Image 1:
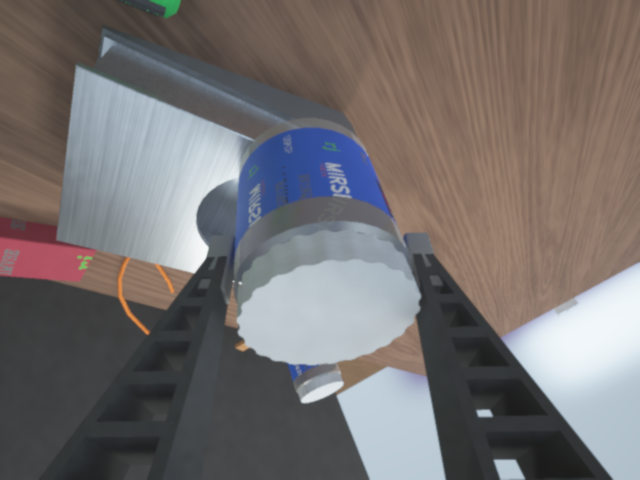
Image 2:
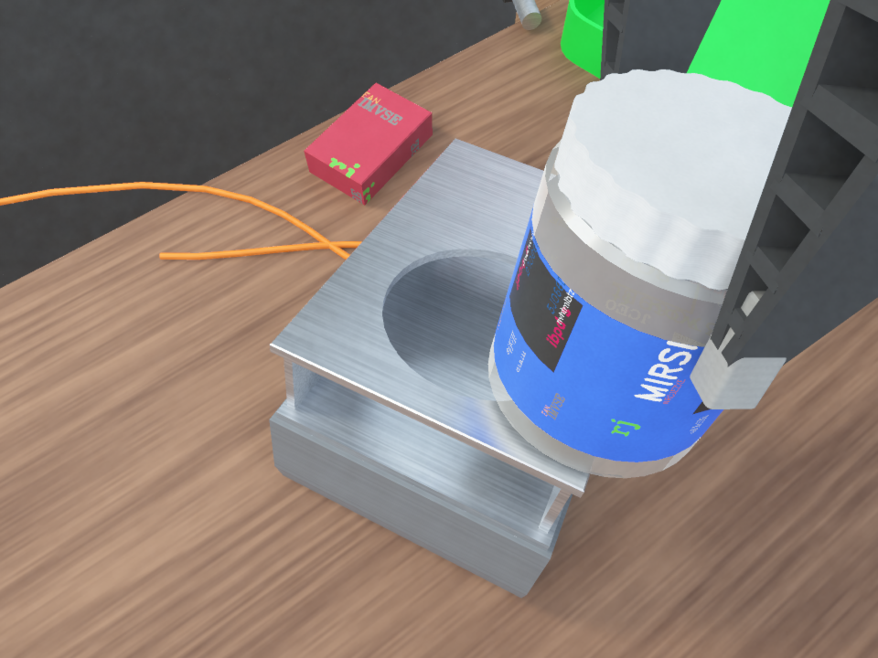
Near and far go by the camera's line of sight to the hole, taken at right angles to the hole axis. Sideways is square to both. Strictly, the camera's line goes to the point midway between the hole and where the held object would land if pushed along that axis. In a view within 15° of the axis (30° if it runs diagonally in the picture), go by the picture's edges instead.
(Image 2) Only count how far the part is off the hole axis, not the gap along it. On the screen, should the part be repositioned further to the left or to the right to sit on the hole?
It should be repositioned further to the left.

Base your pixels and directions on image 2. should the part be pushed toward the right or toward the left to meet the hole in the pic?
toward the left

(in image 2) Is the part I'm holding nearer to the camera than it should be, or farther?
It's nearer than it should be.
